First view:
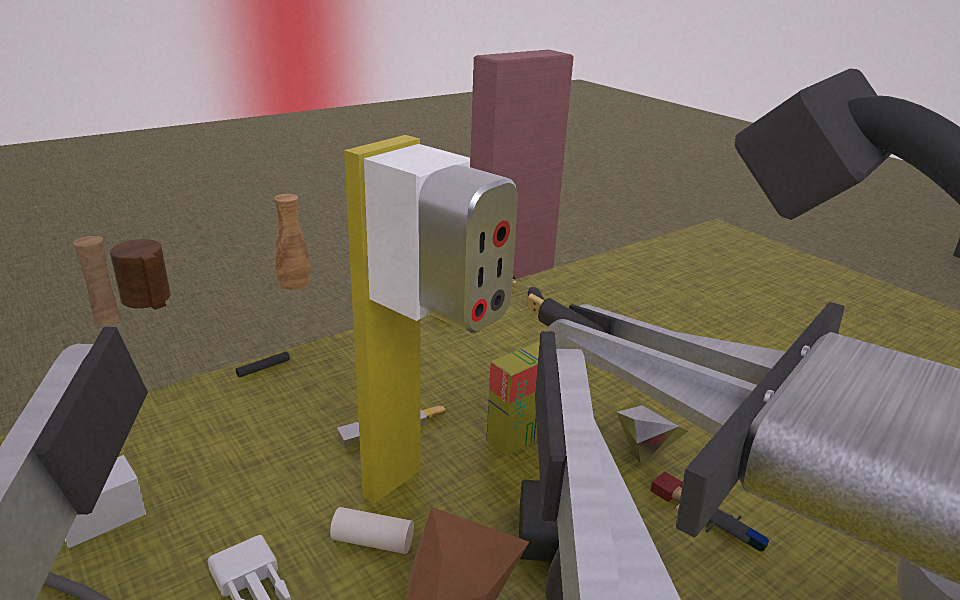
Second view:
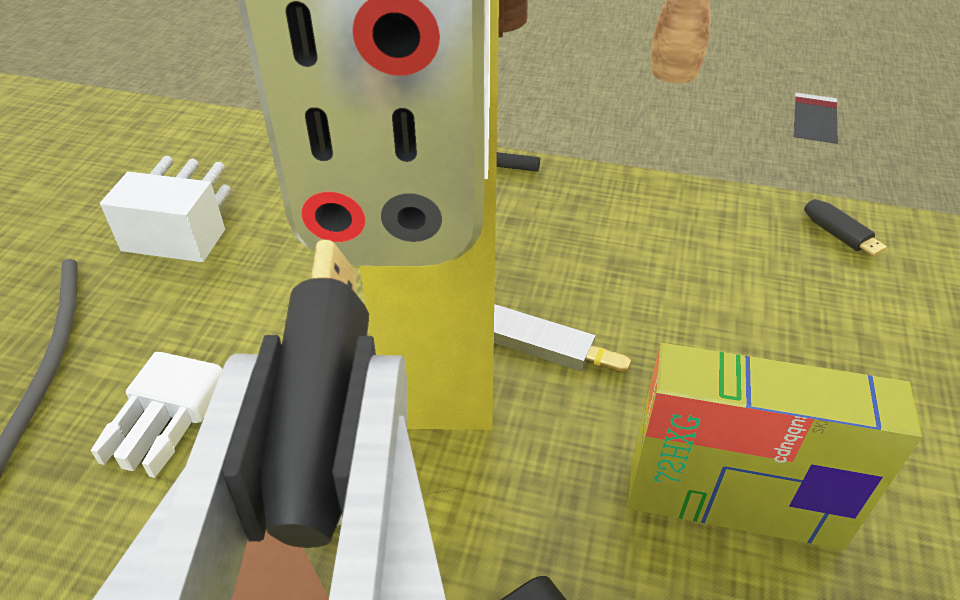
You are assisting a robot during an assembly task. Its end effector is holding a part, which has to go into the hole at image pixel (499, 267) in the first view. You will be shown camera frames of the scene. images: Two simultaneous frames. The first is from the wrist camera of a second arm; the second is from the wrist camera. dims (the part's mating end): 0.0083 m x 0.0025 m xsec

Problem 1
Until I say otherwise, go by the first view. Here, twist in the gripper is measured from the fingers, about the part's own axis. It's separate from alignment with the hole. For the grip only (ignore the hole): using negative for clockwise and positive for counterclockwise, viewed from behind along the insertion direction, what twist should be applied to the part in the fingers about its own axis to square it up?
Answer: -18°
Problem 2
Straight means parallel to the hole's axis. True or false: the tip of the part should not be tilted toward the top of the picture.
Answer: True
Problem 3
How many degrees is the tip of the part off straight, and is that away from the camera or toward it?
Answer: 6°, toward the camera
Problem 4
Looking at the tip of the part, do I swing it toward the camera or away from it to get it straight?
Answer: Away
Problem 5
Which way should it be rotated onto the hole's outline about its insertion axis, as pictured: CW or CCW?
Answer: CW
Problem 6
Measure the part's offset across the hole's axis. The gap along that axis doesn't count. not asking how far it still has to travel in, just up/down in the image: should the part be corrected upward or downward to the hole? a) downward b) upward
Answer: b
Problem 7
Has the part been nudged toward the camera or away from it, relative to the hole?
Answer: Toward it
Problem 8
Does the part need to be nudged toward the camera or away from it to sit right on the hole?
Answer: Away from it
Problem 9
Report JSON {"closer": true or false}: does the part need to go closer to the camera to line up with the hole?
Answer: {"closer": false}
